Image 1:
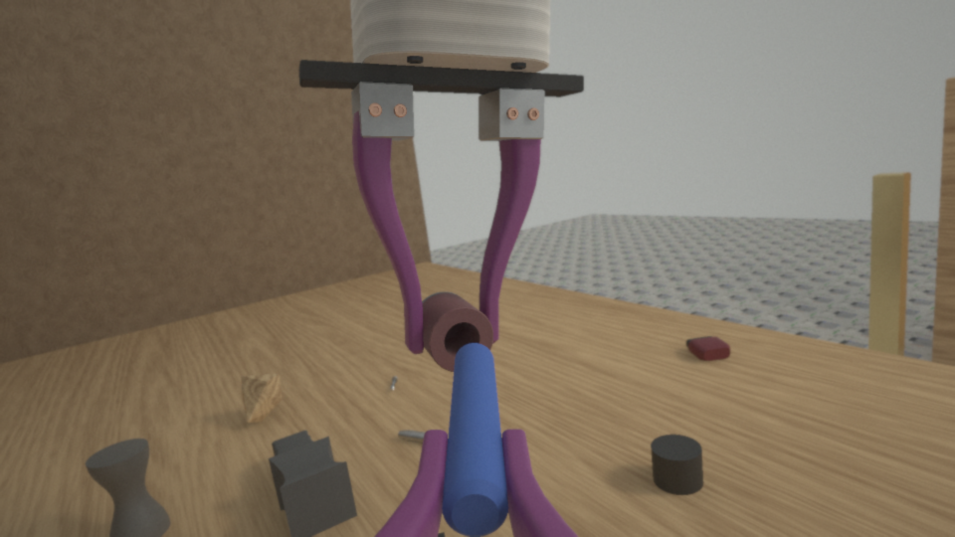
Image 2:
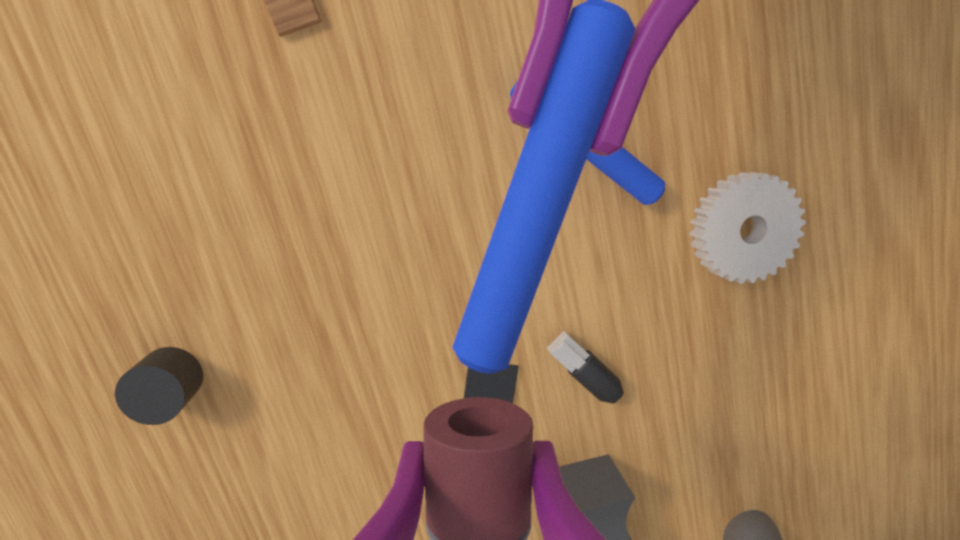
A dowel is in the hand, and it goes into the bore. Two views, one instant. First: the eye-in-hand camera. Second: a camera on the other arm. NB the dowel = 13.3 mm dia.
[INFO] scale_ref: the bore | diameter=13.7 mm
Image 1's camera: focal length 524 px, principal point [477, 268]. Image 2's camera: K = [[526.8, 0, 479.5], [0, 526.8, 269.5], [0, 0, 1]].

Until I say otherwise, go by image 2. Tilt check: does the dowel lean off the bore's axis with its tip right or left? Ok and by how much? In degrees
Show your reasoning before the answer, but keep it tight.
Tip at [477, 363]
50 mm back along its center line: [555, 149]
If it were straight, that would be at [476, 135]
The difference has a component of 79.9 px right
At about 4.81 px/mm, that's 79.9 / 4.81 = 16.6 mm
Its tail end leans asin(16.6 / 50) = 19° that way, so its tip points left
Answer: 19° left
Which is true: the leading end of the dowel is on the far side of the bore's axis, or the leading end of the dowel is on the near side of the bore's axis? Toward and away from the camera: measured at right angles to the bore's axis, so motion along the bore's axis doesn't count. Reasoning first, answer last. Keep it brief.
Image 2: tip at [477, 363], bore at [478, 420]
Image 1: tip at [474, 359], bore at [462, 340]
Let g be the gap along the axis, d the offset away from image 2's camera, and s the offset to the right in image 2
s ≈ -0.1 mm
In image 2 it looks 12.5 mm out along the axis: 0.88 g + 0.47 d = 12.5
In image 1 it looks 1.8 mm across the axis (down is positive): 0.67 d + 0.74 s = 1.8
Solving: g = 12.7 mm, d = 2.8 mm
Answer: Far side
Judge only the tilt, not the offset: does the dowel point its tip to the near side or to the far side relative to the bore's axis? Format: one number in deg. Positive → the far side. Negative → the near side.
-2
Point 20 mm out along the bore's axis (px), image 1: [481, 358]
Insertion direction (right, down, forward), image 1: [-0.34, -0.18, 0.92]
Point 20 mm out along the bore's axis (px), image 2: [477, 336]
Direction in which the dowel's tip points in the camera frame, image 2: [-0.33, 0.93, 0.17]
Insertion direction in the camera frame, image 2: [0.00, 0.98, 0.21]
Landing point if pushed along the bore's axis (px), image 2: [477, 415]
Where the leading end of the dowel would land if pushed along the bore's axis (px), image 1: [462, 347]
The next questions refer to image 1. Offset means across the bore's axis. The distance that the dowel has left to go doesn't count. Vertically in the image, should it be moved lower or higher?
Higher
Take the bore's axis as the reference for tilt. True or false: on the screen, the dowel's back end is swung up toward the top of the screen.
False
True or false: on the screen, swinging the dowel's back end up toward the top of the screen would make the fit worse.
False
